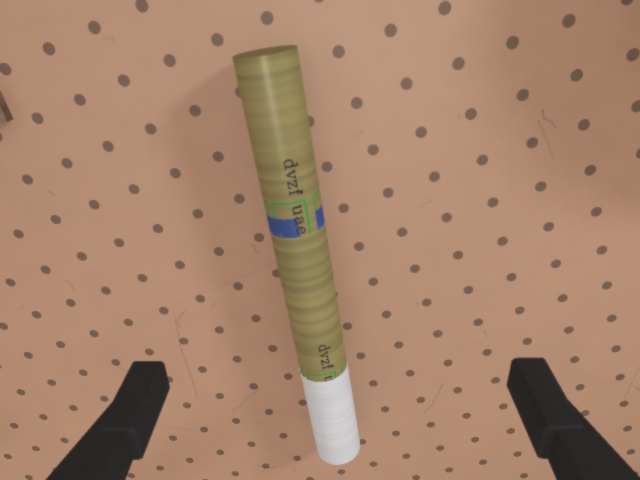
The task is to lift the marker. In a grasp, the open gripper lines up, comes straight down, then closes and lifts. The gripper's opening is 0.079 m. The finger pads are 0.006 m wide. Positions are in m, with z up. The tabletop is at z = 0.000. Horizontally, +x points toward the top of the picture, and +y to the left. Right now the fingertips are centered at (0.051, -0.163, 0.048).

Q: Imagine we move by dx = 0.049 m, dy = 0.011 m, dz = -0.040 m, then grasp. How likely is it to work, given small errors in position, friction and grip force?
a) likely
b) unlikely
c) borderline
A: c

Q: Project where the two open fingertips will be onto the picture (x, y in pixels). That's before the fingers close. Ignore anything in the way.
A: (143, 123) and (449, 116)

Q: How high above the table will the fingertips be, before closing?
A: 0.008 m

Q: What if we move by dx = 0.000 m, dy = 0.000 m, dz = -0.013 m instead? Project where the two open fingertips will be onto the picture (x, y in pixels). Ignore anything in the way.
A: (182, 338) and (491, 335)

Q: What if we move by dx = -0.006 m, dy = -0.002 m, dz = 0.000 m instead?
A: (178, 392) and (511, 390)

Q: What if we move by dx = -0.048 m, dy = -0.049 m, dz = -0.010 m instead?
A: (364, 474) and (635, 473)

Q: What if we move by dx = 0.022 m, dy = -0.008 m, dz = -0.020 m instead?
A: (208, 251) and (530, 246)
